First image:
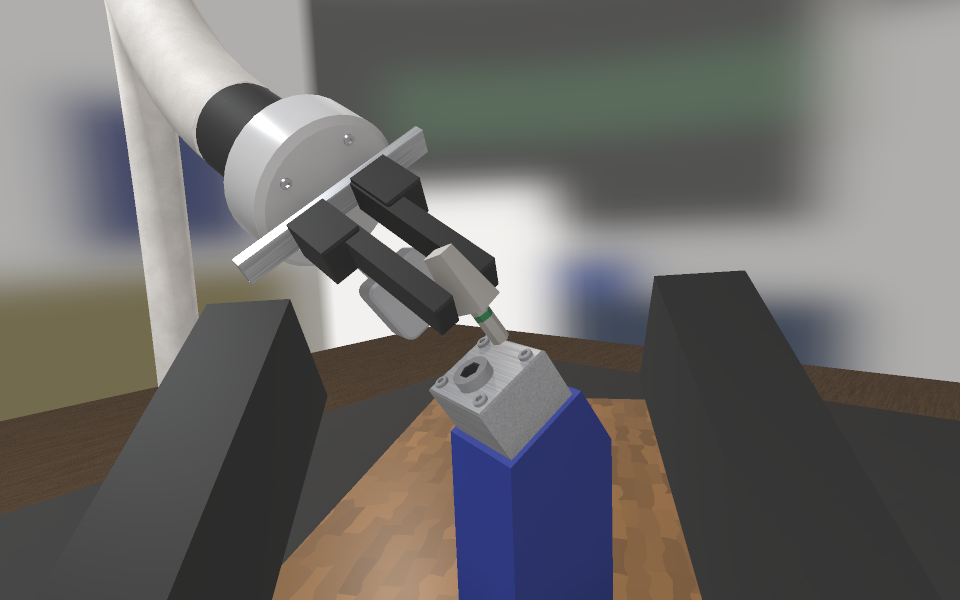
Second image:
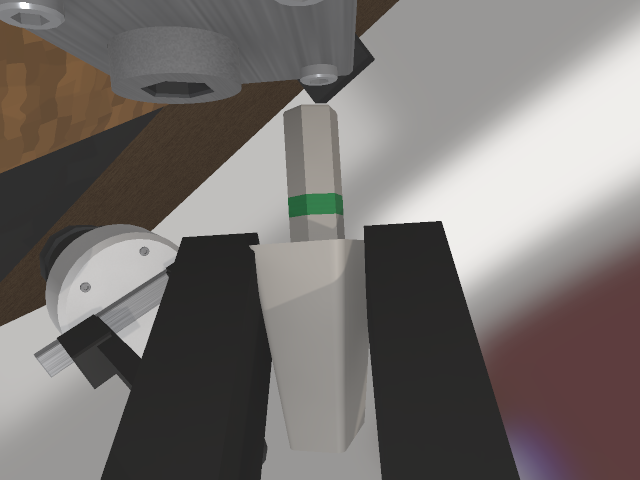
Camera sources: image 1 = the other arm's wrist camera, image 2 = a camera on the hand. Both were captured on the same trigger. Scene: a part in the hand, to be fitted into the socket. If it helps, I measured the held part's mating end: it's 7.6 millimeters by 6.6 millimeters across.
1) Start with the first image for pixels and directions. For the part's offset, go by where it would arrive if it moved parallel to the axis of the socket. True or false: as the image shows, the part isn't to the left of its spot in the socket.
True

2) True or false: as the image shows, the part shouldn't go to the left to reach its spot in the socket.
False

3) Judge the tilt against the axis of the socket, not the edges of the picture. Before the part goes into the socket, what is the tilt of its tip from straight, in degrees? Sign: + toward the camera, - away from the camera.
+5°

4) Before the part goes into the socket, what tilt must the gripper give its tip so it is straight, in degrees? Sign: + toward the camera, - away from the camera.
-5°

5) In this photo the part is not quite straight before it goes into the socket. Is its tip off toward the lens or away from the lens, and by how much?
Toward the lens, 5°

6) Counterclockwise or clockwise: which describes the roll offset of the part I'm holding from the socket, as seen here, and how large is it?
Counterclockwise, 15°.

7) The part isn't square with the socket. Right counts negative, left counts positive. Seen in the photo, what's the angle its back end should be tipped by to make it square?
-2°
